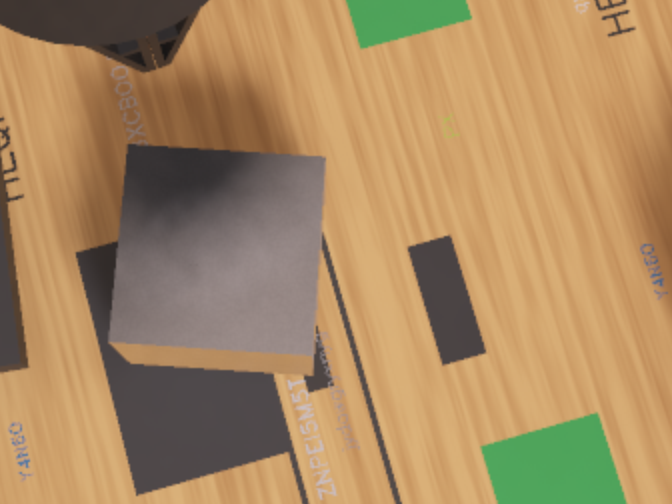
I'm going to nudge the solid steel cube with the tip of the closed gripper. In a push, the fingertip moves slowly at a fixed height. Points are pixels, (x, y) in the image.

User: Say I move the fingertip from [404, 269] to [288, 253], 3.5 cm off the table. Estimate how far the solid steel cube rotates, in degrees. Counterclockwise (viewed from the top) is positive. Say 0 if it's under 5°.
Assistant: 0
